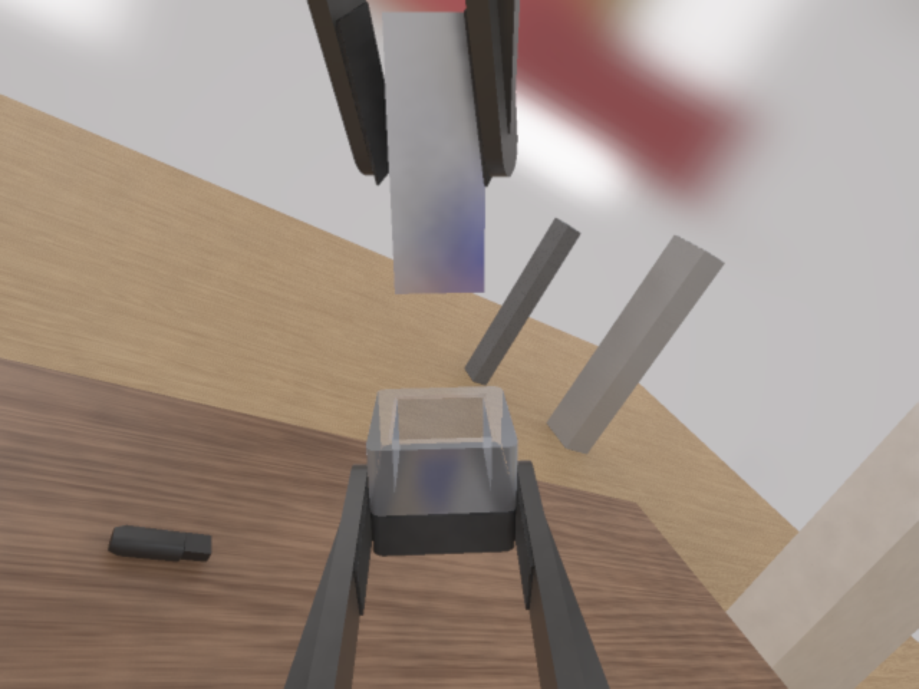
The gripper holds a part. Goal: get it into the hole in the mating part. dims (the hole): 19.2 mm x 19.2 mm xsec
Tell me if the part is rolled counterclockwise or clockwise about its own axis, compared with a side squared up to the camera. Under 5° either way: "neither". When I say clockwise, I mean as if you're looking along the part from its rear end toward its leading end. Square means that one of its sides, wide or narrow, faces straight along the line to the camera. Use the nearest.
neither
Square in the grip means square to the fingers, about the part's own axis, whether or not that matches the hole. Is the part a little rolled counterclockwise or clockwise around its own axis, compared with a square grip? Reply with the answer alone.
Counterclockwise
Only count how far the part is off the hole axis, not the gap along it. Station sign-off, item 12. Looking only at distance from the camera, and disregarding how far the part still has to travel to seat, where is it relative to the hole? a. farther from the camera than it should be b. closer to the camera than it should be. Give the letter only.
a
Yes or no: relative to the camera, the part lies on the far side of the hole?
Yes
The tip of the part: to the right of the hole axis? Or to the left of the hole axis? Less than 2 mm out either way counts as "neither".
neither
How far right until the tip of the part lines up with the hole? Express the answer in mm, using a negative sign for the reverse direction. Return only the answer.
-0.1
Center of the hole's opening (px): [441, 414]
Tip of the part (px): [439, 283]
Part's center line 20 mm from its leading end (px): [437, 184]
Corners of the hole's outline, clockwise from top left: [397, 397], [483, 394], [492, 435], [391, 438]
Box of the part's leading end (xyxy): [394, 273, 484, 294]
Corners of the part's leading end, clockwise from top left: [399, 275], [477, 273], [484, 292], [394, 294]
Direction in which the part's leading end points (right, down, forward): [0.01, 0.95, 0.33]
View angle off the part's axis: 77°
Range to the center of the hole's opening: 12.1 cm
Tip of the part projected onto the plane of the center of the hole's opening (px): [441, 395]
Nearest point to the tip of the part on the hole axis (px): [438, 294]
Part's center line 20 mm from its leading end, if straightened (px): [437, 184]
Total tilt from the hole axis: 0°
